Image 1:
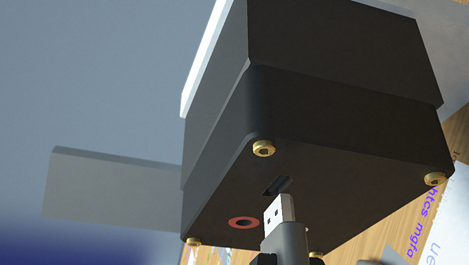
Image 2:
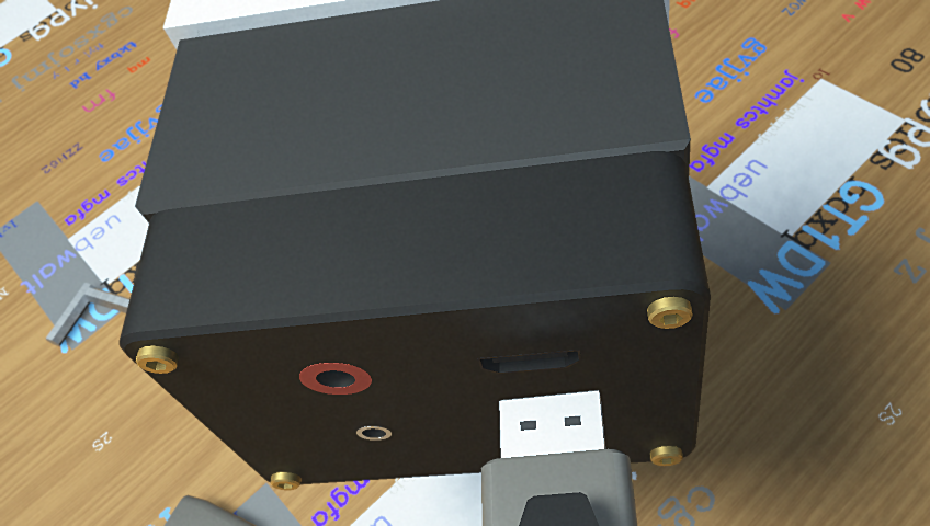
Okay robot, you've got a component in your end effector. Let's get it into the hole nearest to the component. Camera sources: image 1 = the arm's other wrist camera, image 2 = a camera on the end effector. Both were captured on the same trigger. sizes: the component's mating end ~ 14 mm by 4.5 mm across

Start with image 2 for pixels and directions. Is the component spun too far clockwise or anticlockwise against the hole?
anticlockwise
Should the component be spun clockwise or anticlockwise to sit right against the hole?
clockwise
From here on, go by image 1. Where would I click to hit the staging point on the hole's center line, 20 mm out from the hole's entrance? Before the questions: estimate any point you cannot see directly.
(281, 252)
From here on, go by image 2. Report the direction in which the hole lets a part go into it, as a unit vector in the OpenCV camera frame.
[0.00, -0.83, 0.55]
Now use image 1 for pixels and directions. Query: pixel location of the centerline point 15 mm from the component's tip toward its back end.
(283, 255)
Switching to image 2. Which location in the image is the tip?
(551, 400)
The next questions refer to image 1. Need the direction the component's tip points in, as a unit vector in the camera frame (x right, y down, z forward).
[-0.02, -0.84, 0.55]
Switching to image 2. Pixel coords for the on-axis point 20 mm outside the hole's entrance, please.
(536, 495)
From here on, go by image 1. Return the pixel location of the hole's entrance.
(277, 186)
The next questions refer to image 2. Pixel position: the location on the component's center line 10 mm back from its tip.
(555, 469)
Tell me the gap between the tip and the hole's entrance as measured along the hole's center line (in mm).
7 mm
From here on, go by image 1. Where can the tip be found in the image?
(278, 203)
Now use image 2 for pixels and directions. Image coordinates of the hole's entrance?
(530, 362)
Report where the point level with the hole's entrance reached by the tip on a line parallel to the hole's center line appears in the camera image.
(548, 357)
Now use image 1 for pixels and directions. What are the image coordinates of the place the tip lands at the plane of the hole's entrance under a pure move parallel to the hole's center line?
(277, 181)
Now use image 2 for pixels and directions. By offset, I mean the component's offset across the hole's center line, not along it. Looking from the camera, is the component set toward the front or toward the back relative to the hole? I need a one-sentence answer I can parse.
It is set toward the front.
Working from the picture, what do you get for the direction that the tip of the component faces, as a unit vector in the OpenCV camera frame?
[-0.01, -0.84, 0.54]
